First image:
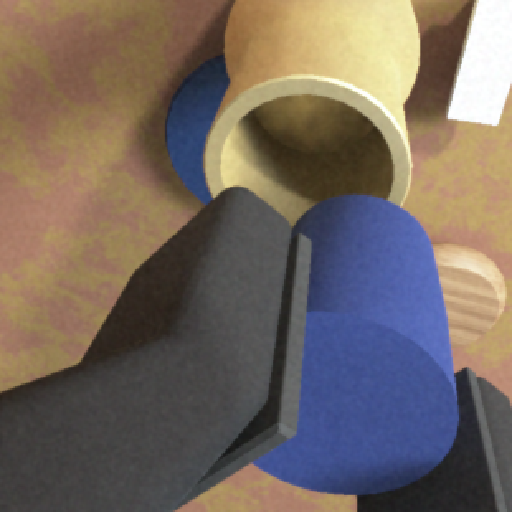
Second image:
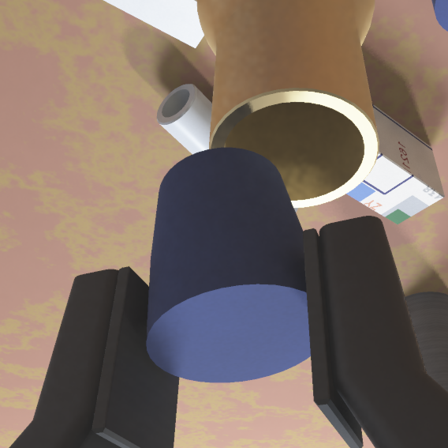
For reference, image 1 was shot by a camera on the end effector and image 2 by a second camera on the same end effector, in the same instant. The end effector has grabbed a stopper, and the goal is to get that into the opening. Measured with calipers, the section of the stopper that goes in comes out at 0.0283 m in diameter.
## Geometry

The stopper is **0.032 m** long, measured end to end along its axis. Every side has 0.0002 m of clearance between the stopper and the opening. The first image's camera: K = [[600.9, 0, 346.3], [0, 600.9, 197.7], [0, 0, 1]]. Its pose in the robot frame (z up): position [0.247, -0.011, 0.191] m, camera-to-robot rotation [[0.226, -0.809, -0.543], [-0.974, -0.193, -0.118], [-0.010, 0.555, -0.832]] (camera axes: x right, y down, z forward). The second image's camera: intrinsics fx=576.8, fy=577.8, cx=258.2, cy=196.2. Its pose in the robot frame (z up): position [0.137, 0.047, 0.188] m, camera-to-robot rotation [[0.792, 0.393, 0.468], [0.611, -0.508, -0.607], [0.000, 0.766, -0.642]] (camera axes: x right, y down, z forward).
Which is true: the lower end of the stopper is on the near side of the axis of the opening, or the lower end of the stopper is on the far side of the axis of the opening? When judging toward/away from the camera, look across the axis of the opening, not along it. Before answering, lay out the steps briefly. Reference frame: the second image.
The second image: leading end at (221, 194), opening at (293, 155)
The first image: leading end at (359, 260), opening at (307, 174)
Let g be the gap along the axis, d the offset away from the second image's camera, and s the offset to the right in the second image
s ≈ -14.5 mm
In the second image it looks 6.8 mm out along the axis: 0.72 g + 0.69 d + 0.06 s = 6.8
In the first image it looks 13.2 mm out along the axis: 0.53 g - 0.46 d - 0.72 s = 13.2
Solving: g = 7.8 mm, d = 3.0 mm
=> Far side
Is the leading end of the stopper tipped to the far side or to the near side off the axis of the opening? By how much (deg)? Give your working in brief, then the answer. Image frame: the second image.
Leading end at (221, 194)
30 mm back along its center line: (239, 325)
If it were straight, that would be at (214, 332)
The difference has a component of 5.1 px to the near side
At about 2.84 px/mm, that's 5.1 / 2.84 = 1.8 mm
Its tail end leans asin(1.8 / 30) = 3° that way, so its leading end points to the far side
=> 3 degrees to the far side
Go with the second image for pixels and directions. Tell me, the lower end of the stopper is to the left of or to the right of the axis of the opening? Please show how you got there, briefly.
Leading end at (221, 194), opening at (293, 155)
Gap along the axis ≈ 7.8 mm
Pushed straight in, it lands at (223, 165)
Its miss has a component of 70.4 px left
Scale that way ≈ 4.85 px/mm
Offset = 70.4 / 4.85 = 14.5 mm
=> Left
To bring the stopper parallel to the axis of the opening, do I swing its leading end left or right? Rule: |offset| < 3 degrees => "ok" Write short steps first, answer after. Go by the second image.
Leading end at (221, 194)
30 mm back along its center line: (239, 325)
If it were straight, that would be at (214, 332)
The difference has a component of 25.2 px right
At about 6.06 px/mm, that's 25.2 / 6.06 = 4.2 mm
Its tail end leans asin(4.2 / 30) = 8° that way, so its leading end points left
=> Right
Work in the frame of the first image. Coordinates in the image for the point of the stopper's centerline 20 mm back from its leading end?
(344, 341)
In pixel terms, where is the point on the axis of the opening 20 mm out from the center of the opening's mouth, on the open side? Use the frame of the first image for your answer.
(298, 249)
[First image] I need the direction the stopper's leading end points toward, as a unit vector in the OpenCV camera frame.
[0.12, -0.46, 0.88]
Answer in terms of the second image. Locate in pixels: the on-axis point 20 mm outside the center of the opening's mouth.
(297, 235)
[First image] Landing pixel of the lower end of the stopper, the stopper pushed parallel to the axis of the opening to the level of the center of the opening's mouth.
(358, 232)
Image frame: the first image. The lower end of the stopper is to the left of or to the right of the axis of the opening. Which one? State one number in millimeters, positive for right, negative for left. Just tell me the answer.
9.3
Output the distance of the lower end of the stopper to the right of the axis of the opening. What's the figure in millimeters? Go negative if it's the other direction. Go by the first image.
9.3
